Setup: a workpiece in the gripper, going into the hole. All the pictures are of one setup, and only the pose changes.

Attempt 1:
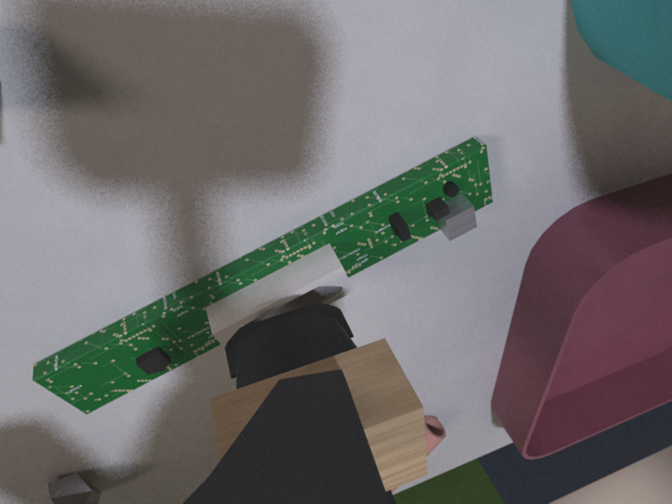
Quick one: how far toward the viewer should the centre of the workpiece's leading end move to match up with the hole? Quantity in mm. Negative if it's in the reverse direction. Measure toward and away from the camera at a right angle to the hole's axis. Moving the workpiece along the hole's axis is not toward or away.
-4.2
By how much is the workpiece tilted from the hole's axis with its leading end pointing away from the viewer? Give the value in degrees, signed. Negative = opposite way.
+7
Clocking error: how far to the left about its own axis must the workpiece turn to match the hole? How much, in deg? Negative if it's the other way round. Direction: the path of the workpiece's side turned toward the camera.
+13
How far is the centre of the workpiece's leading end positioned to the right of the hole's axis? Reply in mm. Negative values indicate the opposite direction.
-2.1
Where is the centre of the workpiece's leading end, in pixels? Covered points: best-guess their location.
(281, 319)
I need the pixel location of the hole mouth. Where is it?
(285, 312)
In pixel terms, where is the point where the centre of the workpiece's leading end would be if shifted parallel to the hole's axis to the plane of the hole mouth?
(275, 306)

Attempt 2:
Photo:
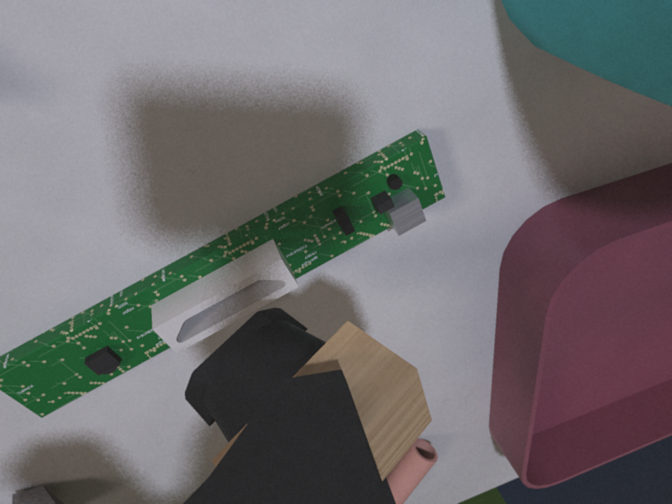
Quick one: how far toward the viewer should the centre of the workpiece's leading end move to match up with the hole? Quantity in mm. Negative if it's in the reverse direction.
-1.3
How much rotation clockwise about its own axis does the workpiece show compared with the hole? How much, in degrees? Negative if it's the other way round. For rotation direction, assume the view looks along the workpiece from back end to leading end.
+3
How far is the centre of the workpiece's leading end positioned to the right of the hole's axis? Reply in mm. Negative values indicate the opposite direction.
-2.0
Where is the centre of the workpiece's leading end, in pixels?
(228, 345)
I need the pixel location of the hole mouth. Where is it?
(227, 307)
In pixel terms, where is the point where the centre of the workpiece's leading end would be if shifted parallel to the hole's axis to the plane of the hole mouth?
(220, 305)
